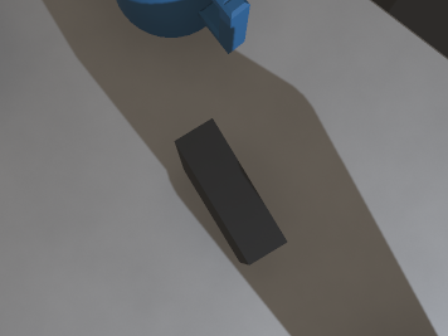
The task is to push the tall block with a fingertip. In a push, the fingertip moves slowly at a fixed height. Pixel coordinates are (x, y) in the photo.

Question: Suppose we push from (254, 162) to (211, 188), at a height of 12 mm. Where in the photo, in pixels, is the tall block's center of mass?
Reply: (228, 200)

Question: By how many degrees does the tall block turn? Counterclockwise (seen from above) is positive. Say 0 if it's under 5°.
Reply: 29
